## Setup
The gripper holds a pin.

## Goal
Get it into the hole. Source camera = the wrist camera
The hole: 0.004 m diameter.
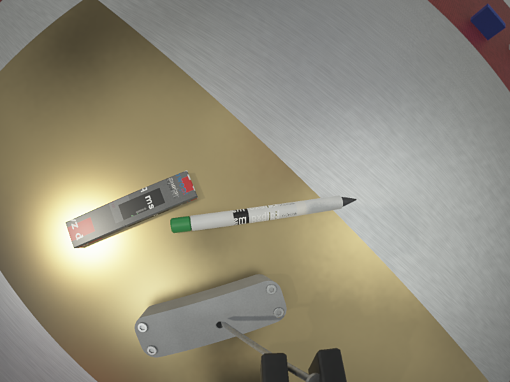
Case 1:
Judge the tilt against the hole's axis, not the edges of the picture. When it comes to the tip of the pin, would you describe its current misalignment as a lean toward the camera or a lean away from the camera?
Toward
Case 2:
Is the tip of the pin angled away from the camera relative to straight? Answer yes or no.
no
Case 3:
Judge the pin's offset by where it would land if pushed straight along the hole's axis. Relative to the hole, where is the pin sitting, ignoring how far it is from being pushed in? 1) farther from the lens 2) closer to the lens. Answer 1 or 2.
2
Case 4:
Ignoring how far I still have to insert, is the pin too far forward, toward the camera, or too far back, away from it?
It's too far forward.
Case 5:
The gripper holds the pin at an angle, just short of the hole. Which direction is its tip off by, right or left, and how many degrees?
Left, 19 degrees
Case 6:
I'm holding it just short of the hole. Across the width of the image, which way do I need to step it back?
To the left.
